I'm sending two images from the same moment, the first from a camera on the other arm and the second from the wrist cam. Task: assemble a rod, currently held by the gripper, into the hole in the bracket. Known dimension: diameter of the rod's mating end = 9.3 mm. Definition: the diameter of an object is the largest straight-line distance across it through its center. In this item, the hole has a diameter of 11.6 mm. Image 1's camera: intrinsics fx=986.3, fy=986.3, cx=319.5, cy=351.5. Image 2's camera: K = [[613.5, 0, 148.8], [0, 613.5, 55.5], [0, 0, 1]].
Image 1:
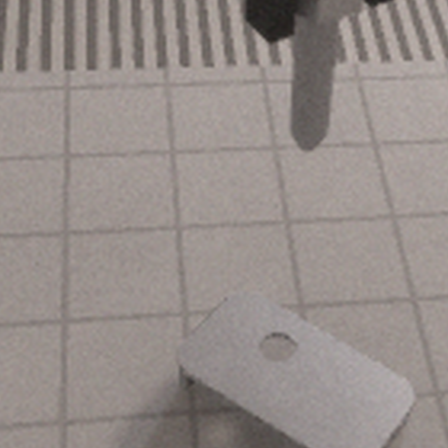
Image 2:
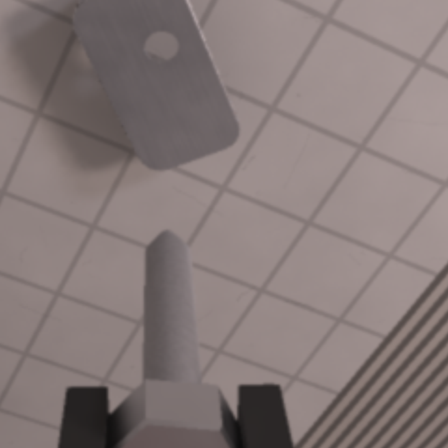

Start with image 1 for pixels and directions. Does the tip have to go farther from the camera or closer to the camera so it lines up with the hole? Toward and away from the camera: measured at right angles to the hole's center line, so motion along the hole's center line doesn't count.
farther

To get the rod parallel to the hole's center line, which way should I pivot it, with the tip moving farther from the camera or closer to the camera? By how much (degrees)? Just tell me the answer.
0 degrees

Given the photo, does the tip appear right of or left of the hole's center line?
right

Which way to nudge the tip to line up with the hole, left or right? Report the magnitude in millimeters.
left, 3.8 mm
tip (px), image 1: (307, 147)
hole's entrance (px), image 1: (277, 347)
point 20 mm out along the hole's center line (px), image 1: (280, 307)
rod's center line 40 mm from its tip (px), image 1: (319, 1)
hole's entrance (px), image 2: (161, 47)
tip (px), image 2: (167, 236)
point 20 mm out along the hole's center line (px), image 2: (162, 71)
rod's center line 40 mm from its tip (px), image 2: (173, 414)
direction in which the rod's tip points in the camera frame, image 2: [0.00, -0.39, 0.92]
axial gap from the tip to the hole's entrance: 88.8 mm
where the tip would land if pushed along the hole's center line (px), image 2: (161, 65)
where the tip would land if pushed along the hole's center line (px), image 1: (289, 362)
